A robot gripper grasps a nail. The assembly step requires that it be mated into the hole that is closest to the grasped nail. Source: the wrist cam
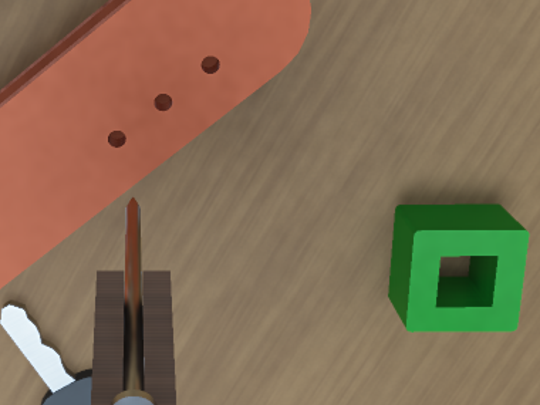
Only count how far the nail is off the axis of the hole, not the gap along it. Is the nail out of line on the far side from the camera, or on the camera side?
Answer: On the far side from the camera, 0.7 mm.
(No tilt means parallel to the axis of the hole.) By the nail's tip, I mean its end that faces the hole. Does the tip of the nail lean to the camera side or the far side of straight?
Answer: It leans to the camera side, by 3°.
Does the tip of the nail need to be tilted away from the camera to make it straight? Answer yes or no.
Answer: yes
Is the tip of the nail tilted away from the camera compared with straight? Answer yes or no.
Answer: no
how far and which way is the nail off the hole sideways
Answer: 3.3 mm right
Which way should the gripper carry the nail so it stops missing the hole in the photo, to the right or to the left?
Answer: It should carry it to the left.
